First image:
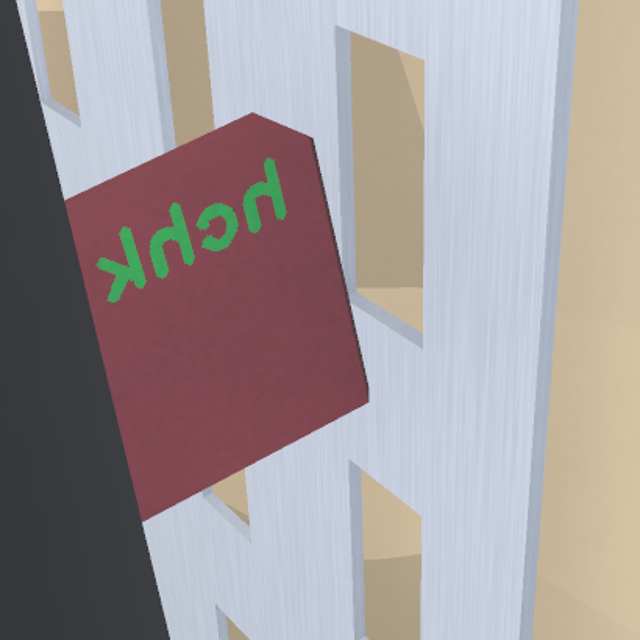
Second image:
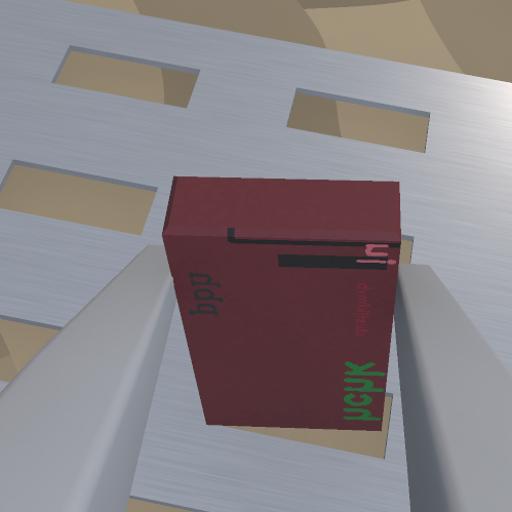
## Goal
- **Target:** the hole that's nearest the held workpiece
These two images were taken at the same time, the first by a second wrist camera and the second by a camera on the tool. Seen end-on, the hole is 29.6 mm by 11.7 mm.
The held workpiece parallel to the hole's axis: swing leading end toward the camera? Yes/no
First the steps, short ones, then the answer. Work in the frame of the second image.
If it were straight, the held workpiece would be seen about 23° from end-on
It's seen about 28° from end-on
Its tail end leans 28 - 23 = 5° away from the camera, so its leading end points toward the camera
So: no
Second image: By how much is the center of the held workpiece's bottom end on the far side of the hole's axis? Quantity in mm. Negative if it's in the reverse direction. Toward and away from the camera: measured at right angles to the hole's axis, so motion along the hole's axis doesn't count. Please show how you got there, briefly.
The second image: leading end at [295, 403], hole at [302, 408]
The first image: leading end at [318, 256], hole at [379, 191]
Let g be the gap along the axis, d the offset away from the second image's camera, and s the offset to the right in the second image
s ≈ -1.3 mm
In the second image it looks 0.5 mm out along the axis: 0.39 g + 0.92 d + 0.01 s = 0.5
In the first image it looks 7.0 mm out along the axis: 0.83 g + 0.46 d - 0.32 s = 7.0
Solving: g = 10.0 mm, d = -3.7 mm
So: -3.7
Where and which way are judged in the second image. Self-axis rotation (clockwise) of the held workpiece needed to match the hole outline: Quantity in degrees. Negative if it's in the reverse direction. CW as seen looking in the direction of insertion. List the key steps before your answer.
Across its leading end, its midline runs from [214, 400] to [376, 406]
Matched to the hole, that would run from [216, 391] to [375, 416]
So it's rolled about 7° counterclockwise
So: 7
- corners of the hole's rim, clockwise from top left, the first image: [334, 24], [424, 60], [422, 349], [343, 297]
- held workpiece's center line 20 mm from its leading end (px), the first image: [122, 354]
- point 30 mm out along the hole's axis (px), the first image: [102, 311]
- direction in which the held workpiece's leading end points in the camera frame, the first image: [0.88, -0.43, 0.19]
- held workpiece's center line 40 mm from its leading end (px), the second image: [285, 248]
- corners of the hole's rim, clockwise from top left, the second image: [225, 359], [393, 393], [384, 459], [208, 423]
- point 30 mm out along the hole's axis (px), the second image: [317, 324]
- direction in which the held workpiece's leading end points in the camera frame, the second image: [0.02, 0.65, 0.76]
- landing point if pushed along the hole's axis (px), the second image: [291, 427]
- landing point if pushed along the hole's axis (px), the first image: [407, 217]
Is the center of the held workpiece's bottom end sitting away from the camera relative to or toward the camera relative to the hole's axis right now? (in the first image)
toward
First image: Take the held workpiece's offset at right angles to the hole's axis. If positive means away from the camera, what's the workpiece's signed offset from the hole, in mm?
-2.2 mm
